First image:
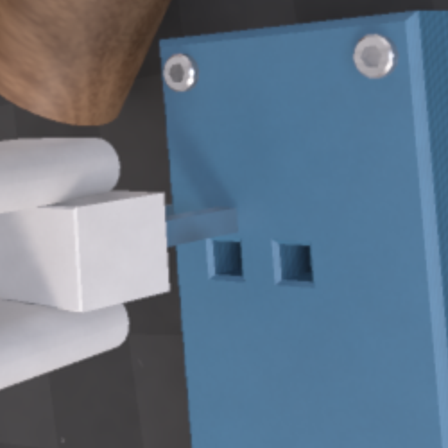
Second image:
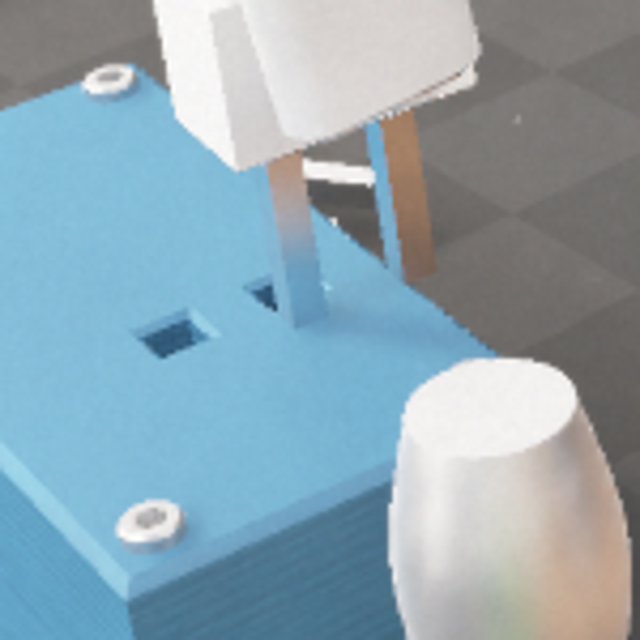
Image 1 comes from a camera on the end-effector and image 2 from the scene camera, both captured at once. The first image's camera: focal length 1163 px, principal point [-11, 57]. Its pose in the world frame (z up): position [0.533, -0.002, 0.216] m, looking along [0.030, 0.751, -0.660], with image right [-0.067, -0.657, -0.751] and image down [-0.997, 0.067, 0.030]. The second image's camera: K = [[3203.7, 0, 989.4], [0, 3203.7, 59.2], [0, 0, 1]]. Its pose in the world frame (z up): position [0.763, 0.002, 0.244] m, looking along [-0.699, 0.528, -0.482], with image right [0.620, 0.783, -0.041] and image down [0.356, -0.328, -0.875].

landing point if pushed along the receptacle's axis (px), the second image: [358, 294]
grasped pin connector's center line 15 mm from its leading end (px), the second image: [337, 162]
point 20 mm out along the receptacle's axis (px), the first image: [168, 282]
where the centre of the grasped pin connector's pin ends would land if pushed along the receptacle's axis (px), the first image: [196, 217]
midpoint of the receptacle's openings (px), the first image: [257, 261]
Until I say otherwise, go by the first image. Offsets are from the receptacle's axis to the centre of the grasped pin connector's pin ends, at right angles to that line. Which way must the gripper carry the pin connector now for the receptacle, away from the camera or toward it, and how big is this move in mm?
Toward the camera, 9 mm.
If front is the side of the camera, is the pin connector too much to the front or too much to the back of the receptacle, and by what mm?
Too much to the back, 9 mm.
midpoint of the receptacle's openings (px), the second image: [231, 309]
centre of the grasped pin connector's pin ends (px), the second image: [358, 293]
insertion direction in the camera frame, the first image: [0.75, -0.03, 0.66]
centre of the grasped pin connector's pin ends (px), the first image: [195, 217]
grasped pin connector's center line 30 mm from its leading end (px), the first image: [56, 243]
